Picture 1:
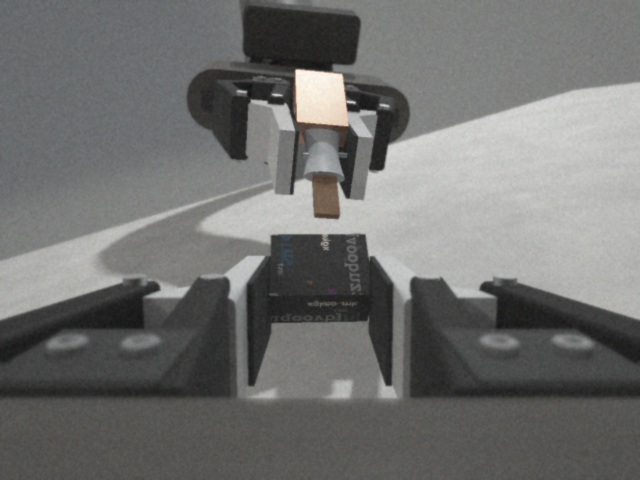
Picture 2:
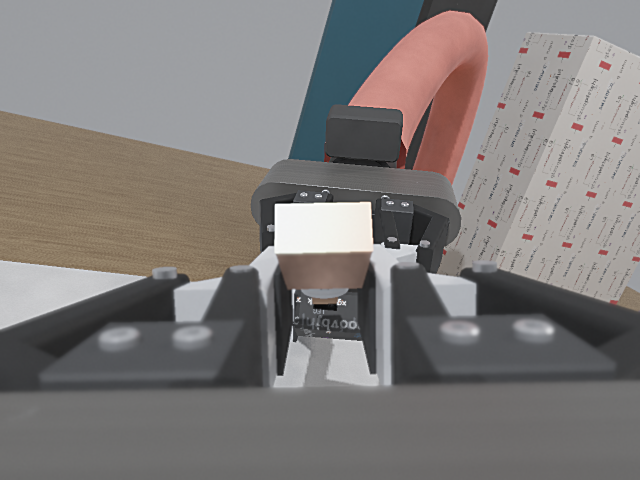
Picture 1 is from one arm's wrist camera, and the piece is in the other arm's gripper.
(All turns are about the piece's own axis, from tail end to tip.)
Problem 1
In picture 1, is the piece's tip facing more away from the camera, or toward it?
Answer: toward
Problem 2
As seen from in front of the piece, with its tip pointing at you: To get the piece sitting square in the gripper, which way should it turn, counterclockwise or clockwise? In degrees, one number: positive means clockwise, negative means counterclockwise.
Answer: 0
